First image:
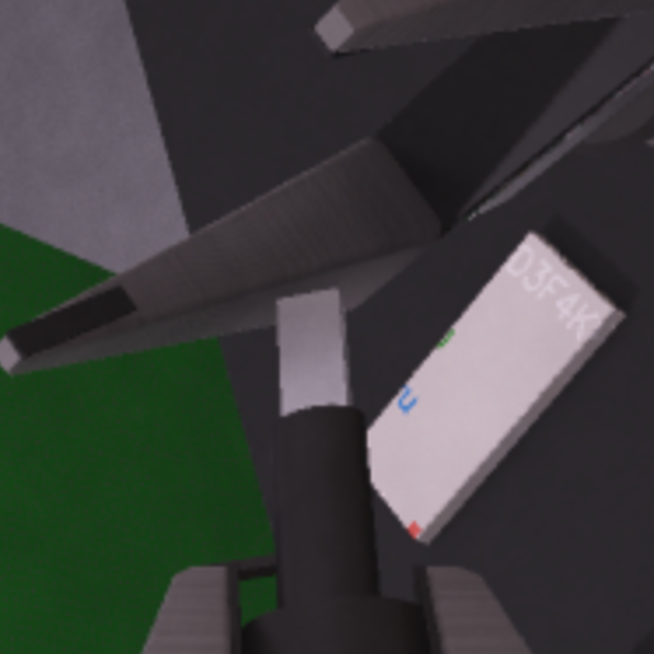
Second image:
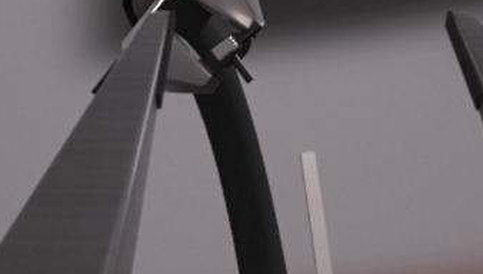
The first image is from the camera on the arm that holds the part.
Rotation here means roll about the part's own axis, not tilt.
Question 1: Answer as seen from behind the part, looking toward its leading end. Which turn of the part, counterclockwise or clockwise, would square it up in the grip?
Clockwise
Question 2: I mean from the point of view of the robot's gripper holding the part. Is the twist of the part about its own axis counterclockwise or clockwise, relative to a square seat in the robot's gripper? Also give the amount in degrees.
16° counterclockwise
